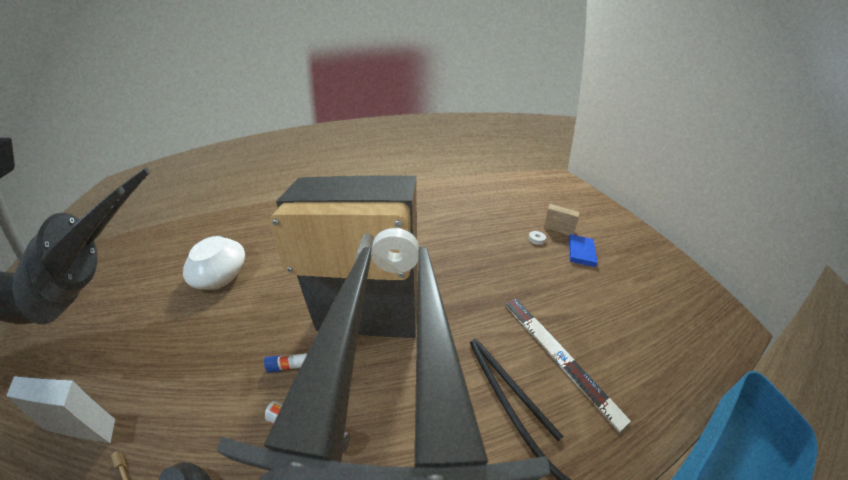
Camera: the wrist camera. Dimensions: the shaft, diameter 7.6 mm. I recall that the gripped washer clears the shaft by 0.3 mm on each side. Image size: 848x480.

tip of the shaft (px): (361, 258)
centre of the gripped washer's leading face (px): (395, 247)
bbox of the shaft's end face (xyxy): [355, 252, 368, 263]
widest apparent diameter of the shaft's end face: 13 px
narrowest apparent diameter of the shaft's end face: 10 px
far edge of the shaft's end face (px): (360, 263)
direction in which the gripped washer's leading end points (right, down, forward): [0.00, -0.60, 0.80]
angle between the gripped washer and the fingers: 0.0 degrees
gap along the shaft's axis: 0.008 m
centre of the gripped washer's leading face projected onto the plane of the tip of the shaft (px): (397, 238)
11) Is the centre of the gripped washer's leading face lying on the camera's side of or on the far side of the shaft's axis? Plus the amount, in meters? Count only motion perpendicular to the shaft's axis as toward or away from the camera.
camera's side, 0.020 m
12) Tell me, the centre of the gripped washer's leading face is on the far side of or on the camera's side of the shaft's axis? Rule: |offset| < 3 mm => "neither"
camera's side
